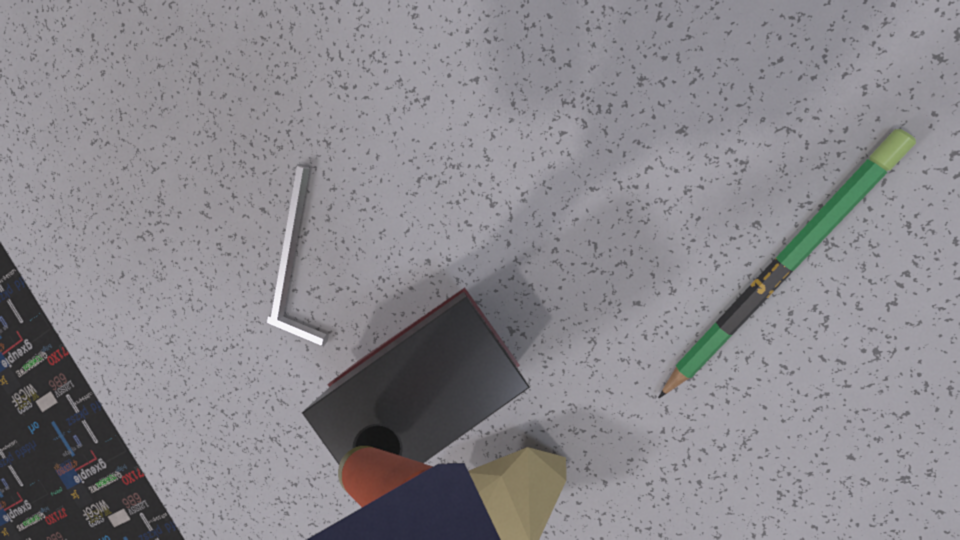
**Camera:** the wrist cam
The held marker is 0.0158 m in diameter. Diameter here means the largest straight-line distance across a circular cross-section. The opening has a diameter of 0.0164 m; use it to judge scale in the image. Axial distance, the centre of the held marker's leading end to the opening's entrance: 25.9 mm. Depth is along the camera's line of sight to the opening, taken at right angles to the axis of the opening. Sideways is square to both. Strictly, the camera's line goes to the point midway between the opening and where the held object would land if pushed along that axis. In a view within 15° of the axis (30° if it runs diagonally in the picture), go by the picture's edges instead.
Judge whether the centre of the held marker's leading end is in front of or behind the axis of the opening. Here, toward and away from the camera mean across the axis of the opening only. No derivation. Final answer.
Behind
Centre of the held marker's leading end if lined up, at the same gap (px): [367, 470]
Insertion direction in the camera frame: [-0.03, 0.00, 1.00]

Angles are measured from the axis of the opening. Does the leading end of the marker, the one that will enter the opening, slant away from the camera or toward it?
away

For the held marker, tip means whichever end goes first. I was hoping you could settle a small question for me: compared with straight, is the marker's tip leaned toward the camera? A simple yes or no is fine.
No
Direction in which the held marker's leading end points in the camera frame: [-0.30, 0.21, 0.93]
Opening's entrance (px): [377, 448]
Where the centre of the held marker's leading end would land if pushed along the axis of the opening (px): [372, 449]
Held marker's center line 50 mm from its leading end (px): [389, 487]
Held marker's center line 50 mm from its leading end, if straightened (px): [333, 533]

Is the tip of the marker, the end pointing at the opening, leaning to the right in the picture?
No

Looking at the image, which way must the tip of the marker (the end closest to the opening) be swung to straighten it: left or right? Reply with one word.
right
